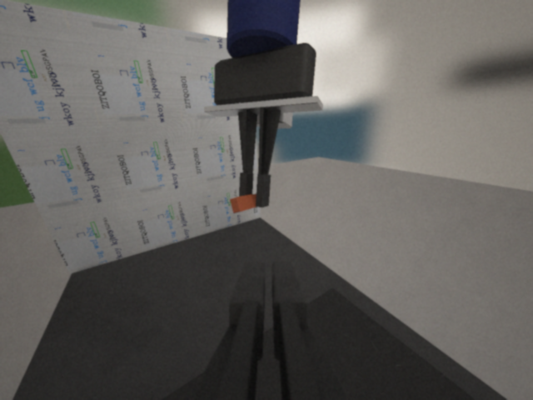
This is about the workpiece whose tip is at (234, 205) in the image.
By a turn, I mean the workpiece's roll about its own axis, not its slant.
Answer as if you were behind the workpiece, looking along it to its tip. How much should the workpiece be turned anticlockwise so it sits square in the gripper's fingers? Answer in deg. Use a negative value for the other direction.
+20

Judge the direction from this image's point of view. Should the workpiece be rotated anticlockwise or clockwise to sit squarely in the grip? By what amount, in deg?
Clockwise, 20°
